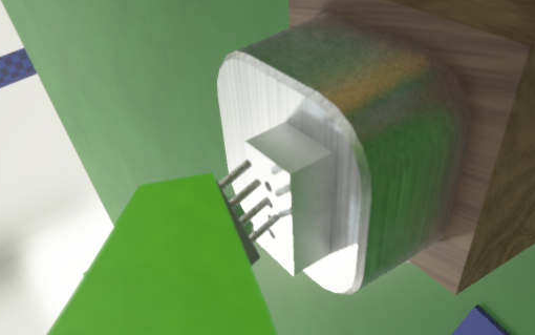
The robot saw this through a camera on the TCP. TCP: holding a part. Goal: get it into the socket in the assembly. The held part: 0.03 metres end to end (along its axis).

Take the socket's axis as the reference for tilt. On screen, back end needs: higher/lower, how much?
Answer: Higher, 12°
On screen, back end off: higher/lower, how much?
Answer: Lower, 12°
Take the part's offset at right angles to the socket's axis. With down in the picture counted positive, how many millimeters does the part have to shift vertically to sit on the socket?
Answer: 3.5 mm
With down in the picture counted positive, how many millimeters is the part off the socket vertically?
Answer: -3.5 mm
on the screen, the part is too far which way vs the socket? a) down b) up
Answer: b
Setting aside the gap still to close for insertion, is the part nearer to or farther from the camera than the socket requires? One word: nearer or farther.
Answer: nearer
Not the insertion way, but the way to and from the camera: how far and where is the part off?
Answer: 4.2 mm too close to the camera
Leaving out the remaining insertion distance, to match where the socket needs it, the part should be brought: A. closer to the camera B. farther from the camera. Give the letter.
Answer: B
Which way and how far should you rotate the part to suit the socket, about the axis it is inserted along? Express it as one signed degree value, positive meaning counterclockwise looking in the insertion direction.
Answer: -22°
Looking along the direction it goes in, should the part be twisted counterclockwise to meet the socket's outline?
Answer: No.
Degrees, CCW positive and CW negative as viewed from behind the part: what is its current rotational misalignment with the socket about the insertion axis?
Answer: 22°
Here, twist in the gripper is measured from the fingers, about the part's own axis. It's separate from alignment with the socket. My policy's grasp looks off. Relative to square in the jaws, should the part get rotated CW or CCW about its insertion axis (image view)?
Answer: CW
